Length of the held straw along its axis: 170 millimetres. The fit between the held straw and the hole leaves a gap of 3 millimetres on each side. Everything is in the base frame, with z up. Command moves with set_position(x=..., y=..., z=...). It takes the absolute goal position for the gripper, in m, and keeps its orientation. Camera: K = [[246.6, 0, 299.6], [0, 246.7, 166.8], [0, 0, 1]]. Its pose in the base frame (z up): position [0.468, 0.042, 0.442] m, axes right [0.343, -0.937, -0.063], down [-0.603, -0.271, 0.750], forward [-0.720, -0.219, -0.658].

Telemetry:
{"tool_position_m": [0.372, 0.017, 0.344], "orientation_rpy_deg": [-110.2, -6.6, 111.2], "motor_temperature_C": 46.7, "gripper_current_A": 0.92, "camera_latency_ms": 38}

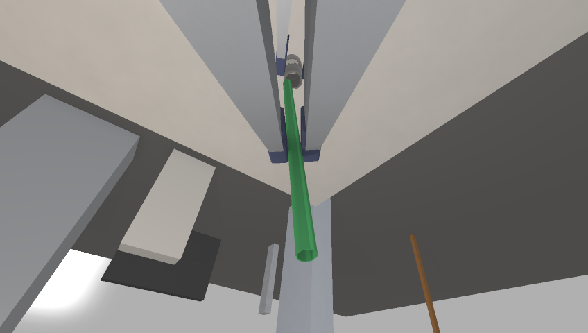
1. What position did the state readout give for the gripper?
[0.372, 0.017, 0.344]
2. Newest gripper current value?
0.92 A
